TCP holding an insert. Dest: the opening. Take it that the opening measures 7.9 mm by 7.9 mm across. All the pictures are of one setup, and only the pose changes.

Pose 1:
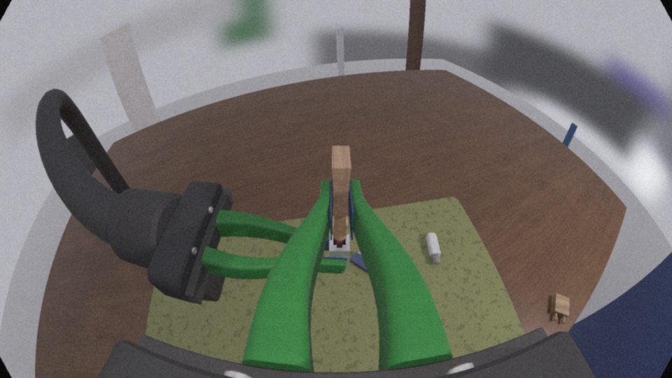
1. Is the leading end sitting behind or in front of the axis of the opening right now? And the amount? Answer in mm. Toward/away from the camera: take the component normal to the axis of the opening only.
0.0 mm
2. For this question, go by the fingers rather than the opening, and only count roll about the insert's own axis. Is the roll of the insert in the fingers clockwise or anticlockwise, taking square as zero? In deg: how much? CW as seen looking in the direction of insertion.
0°
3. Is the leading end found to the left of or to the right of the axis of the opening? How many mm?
0.0 mm
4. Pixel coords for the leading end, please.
(339, 238)

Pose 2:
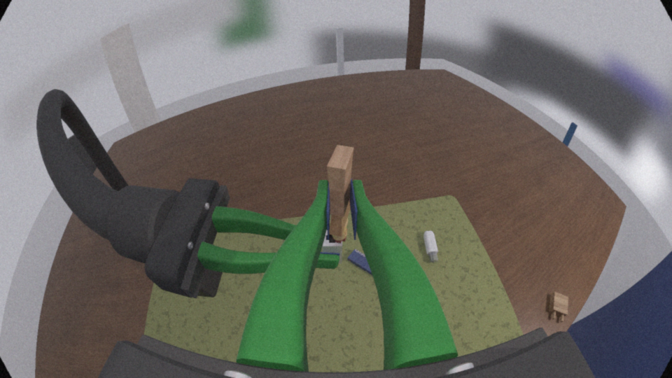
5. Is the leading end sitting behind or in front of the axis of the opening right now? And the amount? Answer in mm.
In front, 3.5 mm
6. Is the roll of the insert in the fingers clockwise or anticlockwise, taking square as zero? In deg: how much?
Clockwise, 15°
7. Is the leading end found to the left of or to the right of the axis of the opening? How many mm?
Right, 4.6 mm
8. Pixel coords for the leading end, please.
(339, 238)

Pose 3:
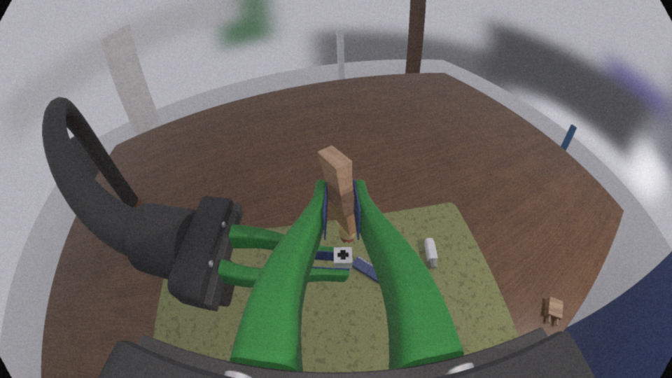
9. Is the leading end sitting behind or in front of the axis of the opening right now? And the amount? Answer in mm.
In front, 2.0 mm
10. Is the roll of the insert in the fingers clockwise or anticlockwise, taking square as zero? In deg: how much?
Anticlockwise, 32°
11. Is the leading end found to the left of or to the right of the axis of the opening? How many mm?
Right, 2.3 mm
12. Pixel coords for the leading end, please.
(347, 238)

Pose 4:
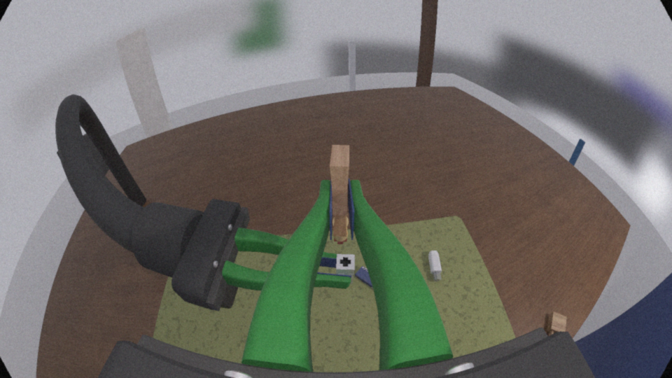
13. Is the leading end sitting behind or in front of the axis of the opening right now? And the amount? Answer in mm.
In front, 1.8 mm
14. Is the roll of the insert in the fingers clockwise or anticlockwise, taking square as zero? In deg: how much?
Clockwise, 3°
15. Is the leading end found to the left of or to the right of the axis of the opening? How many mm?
Left, 3.8 mm
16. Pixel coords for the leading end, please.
(340, 239)

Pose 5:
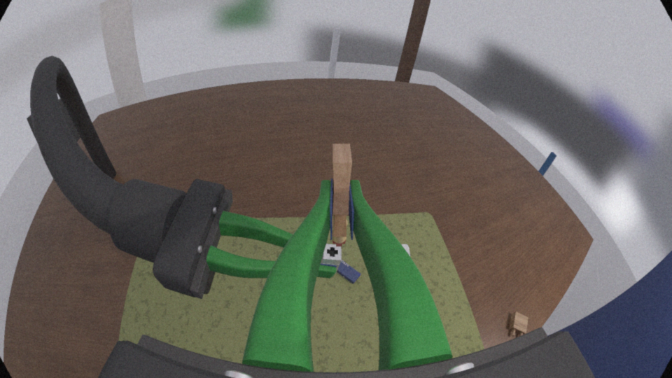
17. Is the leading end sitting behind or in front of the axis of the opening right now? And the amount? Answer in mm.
In front, 8.6 mm
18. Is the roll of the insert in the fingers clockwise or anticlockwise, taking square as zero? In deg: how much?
0°
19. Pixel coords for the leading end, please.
(338, 241)

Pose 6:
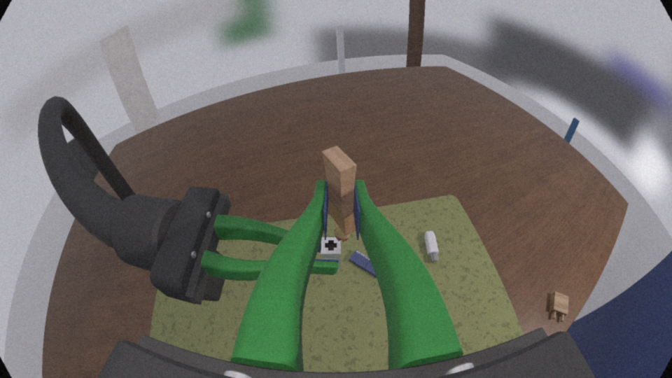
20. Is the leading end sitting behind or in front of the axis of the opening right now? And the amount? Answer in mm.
In front, 0.5 mm
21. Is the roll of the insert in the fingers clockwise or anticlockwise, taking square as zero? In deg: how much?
Anticlockwise, 30°
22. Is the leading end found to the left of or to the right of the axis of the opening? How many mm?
Right, 7.3 mm
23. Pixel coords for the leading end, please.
(342, 236)

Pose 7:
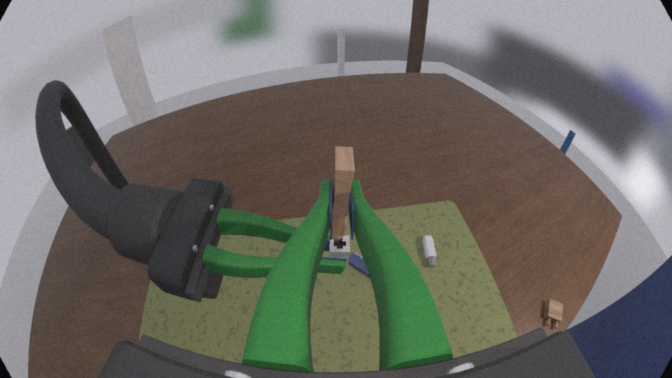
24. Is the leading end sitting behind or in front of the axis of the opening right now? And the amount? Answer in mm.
Behind, 0.2 mm
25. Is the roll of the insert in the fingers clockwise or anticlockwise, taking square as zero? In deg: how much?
0°
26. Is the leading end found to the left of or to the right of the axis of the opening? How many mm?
Left, 2.4 mm
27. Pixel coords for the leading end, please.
(336, 236)
